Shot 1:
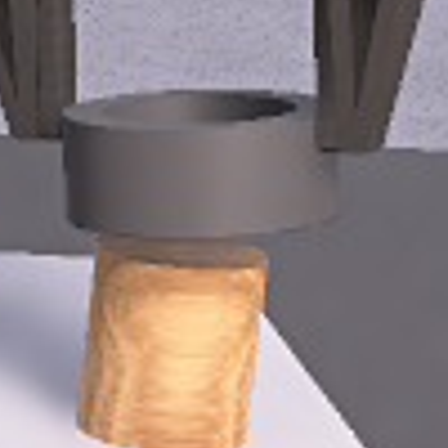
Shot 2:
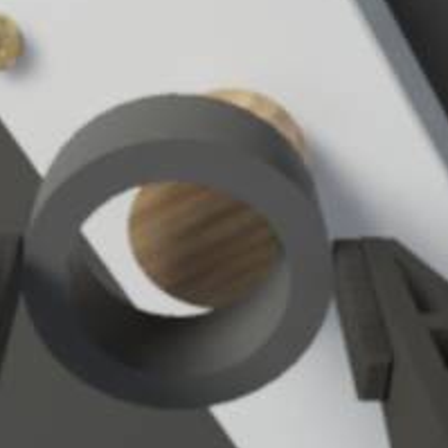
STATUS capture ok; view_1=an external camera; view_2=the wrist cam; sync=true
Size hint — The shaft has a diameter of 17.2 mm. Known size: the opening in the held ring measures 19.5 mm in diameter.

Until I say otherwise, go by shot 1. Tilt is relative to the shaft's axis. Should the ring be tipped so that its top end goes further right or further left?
right
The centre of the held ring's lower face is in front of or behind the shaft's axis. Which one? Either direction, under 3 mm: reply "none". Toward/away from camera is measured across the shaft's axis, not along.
in front
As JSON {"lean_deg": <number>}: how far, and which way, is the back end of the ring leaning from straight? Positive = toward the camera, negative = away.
{"lean_deg": -3}
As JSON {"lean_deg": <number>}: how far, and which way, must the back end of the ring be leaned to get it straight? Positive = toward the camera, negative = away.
{"lean_deg": 3}
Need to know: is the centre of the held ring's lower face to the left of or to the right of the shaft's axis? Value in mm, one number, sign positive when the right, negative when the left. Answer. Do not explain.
2
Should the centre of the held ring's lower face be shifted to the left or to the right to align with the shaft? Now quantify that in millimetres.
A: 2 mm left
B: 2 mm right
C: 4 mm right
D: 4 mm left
A
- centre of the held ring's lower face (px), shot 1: [201, 216]
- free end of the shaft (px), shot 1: [182, 248]
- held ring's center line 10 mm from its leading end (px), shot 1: [199, 116]
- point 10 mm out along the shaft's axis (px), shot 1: [193, 151]
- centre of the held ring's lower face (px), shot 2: [178, 227]
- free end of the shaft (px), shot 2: [212, 236]
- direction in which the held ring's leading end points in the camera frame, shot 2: [-0.01, -0.52, 0.85]
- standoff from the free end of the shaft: 4 mm
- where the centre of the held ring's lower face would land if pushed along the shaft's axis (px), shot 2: [185, 207]
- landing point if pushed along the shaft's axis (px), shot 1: [196, 259]
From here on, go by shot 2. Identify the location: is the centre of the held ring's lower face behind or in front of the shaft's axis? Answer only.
in front
